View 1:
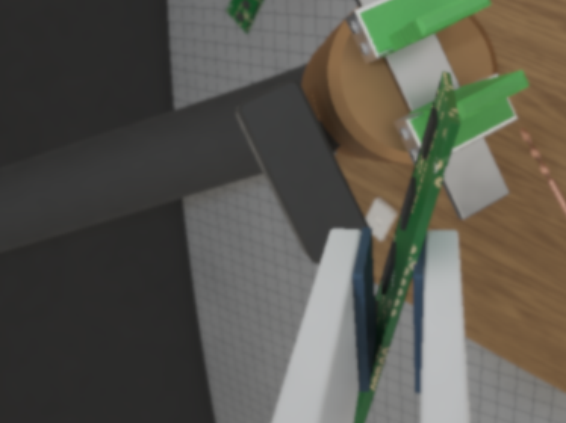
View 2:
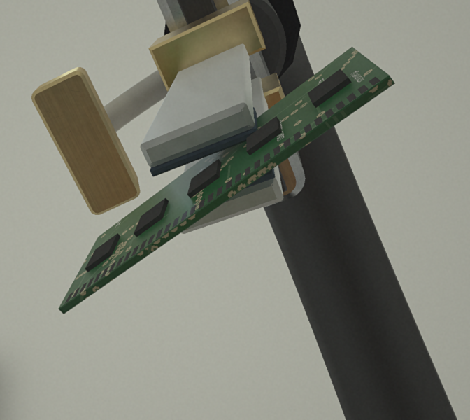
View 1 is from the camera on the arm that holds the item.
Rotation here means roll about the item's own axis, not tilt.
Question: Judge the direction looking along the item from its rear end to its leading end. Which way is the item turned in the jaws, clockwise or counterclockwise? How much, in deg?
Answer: 16° clockwise
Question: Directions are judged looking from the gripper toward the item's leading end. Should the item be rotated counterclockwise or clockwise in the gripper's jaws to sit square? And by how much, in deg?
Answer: 16° counterclockwise
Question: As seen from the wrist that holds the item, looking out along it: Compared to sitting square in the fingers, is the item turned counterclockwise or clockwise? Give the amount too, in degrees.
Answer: 16° clockwise
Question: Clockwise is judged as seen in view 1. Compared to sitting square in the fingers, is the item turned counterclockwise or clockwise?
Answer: clockwise
